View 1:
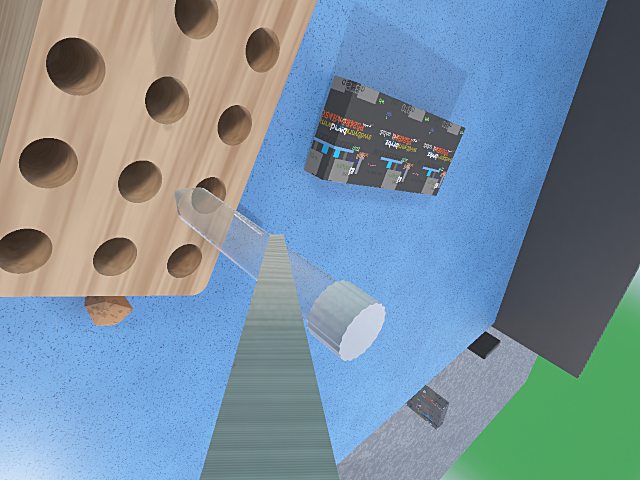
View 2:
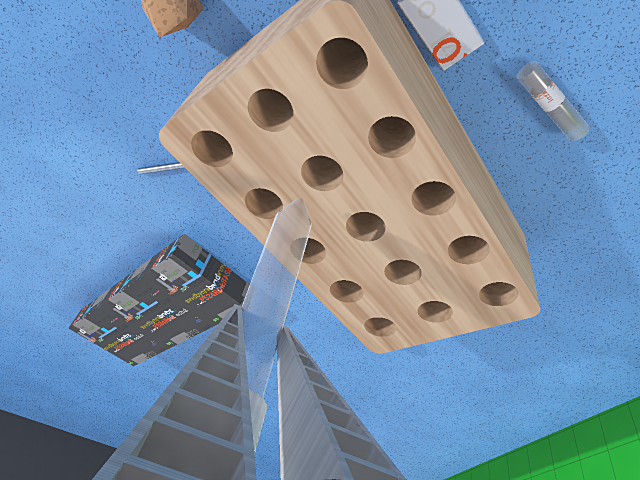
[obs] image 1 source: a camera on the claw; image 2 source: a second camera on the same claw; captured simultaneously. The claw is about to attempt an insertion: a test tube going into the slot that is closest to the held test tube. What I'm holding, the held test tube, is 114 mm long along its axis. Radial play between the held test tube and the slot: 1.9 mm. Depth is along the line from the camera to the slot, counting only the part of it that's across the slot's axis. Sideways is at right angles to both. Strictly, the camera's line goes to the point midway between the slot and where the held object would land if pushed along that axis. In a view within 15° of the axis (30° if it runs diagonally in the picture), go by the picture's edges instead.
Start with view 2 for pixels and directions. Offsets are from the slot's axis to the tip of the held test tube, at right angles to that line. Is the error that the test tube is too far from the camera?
Yes

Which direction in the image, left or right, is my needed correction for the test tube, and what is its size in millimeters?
Right, 6.1 mm

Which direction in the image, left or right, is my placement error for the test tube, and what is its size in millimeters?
Left, 6.1 mm
